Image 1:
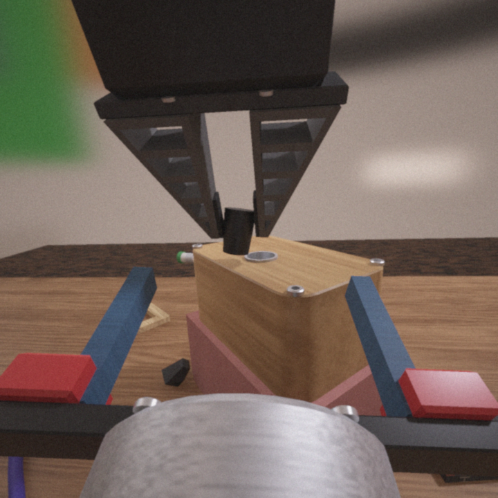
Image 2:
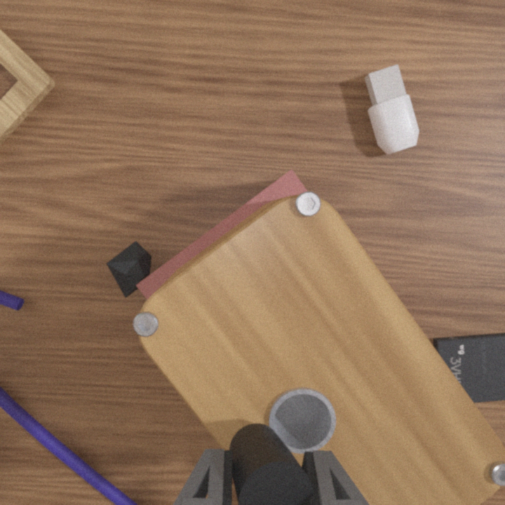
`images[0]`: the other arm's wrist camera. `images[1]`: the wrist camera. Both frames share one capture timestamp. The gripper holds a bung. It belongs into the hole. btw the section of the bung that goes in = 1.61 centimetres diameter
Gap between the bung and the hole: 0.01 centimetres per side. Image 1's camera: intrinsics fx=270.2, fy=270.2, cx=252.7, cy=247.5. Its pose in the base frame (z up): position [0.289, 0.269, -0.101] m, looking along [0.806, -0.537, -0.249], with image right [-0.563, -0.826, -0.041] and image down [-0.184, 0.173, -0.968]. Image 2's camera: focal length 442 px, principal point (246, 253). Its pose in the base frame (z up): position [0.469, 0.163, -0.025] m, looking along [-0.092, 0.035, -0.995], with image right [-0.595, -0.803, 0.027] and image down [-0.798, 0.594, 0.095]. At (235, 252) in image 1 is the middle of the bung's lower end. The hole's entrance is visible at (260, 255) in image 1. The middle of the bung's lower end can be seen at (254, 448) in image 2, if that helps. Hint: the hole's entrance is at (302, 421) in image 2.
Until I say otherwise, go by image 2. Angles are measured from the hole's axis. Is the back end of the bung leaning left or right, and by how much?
Right, 9.7°
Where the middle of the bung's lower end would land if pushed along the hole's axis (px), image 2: (254, 441)
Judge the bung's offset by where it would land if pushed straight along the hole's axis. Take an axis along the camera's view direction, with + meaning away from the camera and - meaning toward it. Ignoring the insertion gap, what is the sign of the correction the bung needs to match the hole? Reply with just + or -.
-
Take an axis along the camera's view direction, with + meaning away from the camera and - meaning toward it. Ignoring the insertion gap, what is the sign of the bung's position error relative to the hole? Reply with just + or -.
+
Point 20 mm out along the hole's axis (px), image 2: (315, 461)
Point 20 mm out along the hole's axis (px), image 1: (259, 220)
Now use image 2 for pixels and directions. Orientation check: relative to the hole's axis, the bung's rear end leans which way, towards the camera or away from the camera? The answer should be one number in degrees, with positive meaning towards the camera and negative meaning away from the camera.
1.3
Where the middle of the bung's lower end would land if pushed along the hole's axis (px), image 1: (236, 258)
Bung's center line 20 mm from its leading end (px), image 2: (272, 489)
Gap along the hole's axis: 3.8 mm
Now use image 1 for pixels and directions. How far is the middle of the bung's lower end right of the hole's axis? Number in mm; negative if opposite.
-14.1
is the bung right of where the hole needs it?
no
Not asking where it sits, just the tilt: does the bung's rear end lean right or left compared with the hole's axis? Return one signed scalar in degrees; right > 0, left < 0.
9.4
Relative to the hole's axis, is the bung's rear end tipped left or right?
Right
